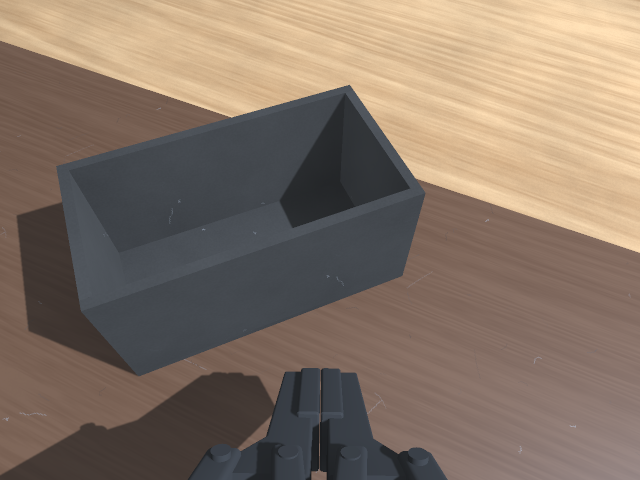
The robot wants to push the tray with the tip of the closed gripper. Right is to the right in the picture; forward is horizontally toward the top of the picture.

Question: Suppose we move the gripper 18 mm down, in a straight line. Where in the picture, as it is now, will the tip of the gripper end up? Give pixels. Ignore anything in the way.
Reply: (320, 409)

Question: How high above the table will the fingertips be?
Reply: 22 mm

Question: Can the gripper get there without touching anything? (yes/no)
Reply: yes
